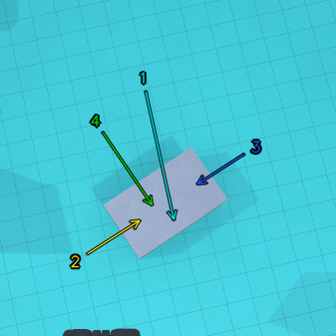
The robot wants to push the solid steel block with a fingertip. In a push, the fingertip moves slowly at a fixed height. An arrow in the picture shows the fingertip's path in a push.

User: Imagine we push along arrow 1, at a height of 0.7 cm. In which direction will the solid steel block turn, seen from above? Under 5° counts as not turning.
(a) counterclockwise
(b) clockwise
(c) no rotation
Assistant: b
